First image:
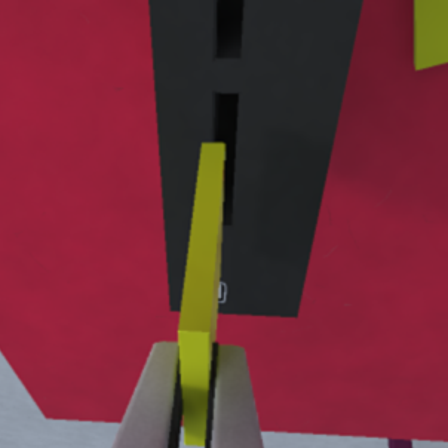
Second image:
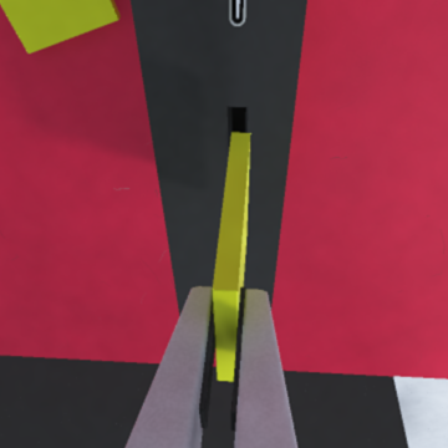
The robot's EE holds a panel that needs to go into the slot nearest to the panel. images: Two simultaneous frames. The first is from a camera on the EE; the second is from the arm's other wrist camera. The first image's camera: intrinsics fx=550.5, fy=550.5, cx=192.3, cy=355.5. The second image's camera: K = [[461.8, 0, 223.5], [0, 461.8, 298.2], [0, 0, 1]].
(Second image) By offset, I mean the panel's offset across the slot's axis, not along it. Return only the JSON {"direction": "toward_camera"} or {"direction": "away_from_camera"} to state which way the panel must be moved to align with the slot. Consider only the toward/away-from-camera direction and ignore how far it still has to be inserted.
{"direction": "away_from_camera"}
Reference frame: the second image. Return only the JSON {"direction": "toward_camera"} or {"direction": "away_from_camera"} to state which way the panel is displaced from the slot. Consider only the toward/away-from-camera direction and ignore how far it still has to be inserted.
{"direction": "toward_camera"}
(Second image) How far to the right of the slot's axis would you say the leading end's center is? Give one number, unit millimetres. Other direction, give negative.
2.0
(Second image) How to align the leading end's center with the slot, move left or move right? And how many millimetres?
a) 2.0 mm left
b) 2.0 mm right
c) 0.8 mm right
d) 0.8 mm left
a
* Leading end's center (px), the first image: (212, 213)
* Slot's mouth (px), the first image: (224, 167)
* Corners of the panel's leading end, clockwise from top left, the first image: (202, 142), (225, 143), (220, 270), (202, 269)
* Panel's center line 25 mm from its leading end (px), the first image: (205, 284)
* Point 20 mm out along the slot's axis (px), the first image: (220, 216)
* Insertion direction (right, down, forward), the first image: [0.08, -0.79, 0.60]
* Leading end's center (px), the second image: (240, 189)
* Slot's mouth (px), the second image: (236, 163)
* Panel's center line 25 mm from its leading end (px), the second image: (234, 248)
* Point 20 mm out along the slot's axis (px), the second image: (231, 204)
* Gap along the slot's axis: 15.9 mm
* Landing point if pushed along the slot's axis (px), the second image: (242, 157)
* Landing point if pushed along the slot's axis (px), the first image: (215, 175)
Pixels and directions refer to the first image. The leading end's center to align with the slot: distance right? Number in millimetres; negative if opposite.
2.1
